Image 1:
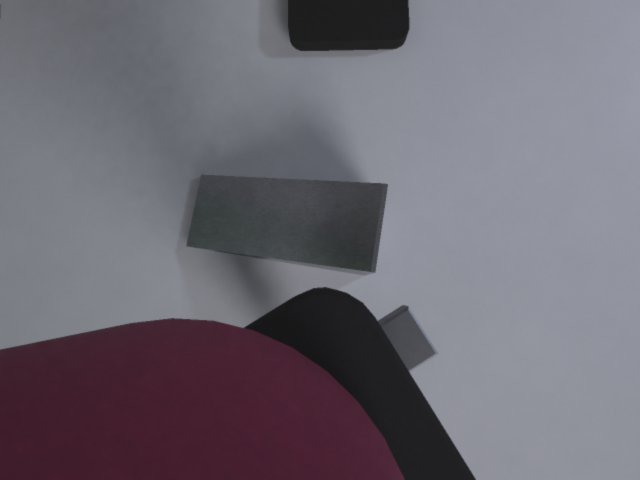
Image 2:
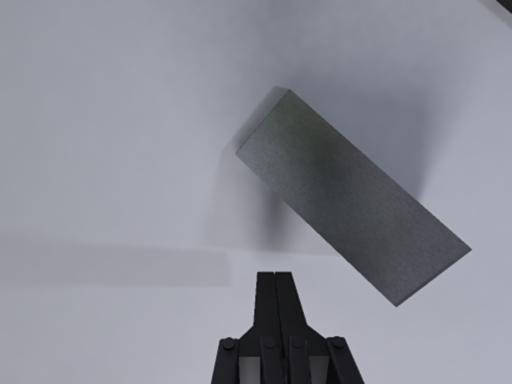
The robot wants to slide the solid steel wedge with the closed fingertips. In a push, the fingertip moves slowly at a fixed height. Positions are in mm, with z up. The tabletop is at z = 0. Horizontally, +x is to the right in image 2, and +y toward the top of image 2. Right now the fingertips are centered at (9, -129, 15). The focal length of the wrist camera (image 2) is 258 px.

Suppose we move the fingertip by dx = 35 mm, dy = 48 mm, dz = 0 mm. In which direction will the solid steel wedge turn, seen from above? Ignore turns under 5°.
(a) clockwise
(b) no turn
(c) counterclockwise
a

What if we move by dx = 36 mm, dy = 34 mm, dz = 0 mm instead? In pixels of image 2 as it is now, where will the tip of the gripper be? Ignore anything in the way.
(347, 233)
